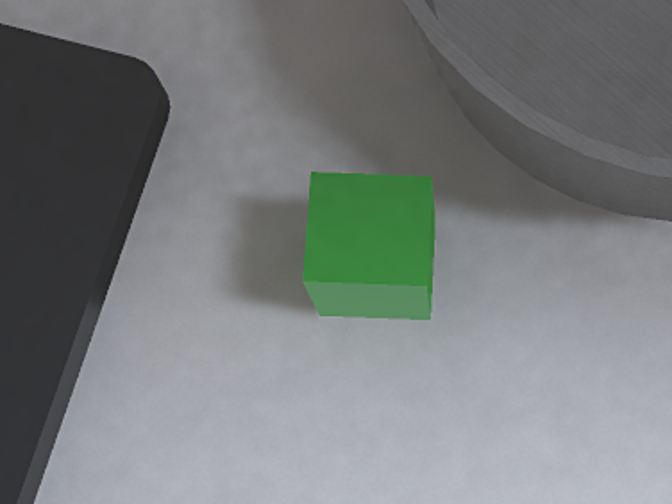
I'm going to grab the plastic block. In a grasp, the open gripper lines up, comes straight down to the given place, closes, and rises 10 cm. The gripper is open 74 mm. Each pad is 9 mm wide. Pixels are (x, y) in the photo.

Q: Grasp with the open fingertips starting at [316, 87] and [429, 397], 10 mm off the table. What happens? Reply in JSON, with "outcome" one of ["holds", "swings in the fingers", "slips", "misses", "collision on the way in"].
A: {"outcome": "holds"}
